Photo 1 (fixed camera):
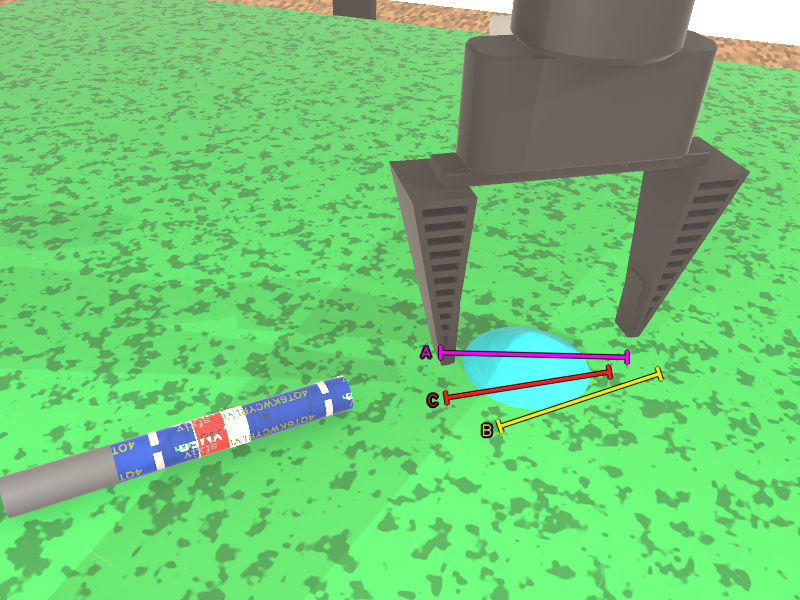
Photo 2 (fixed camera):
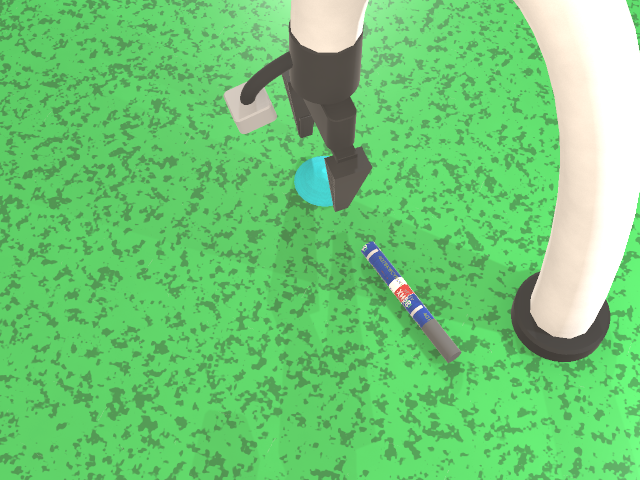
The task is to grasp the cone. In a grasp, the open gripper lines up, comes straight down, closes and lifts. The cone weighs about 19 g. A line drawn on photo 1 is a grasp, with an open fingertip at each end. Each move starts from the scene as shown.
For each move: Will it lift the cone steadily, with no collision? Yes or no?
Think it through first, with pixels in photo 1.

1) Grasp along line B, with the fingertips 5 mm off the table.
Open fingertips: (499, 426) and (659, 373)
Way in: clear.
Between the pads: nothing. They close 3 mm short of it.
Answer: No

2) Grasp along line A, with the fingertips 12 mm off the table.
Open fingertips: (440, 352) and (627, 357)
Way in: clear.
The fingers overlap it by 6 mm from their tips.
They meet a corner or a slope.
That's too steep for friction to hold.
Answer: No
